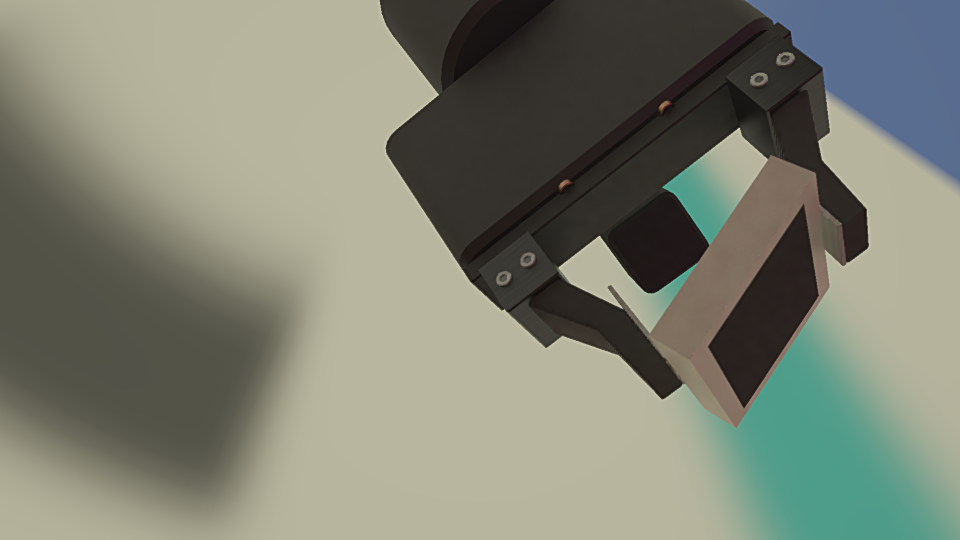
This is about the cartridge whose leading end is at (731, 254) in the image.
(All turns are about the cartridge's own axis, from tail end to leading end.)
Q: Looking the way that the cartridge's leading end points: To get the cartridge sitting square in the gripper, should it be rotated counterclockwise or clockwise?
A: Counterclockwise

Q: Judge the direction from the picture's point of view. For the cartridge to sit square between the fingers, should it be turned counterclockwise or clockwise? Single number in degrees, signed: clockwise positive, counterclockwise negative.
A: 20

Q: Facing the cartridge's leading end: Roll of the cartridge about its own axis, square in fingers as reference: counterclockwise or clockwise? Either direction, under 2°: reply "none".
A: Counterclockwise

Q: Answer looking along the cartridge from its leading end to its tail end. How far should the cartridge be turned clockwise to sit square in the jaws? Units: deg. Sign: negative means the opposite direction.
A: 20
